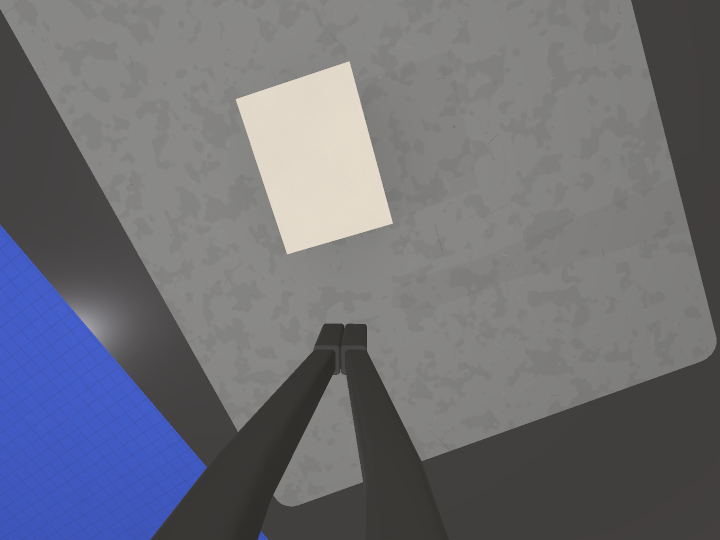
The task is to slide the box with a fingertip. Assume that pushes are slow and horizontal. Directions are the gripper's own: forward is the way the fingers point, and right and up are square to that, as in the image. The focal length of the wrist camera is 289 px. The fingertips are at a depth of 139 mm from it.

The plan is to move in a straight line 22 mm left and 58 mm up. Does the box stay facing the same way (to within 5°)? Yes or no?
No
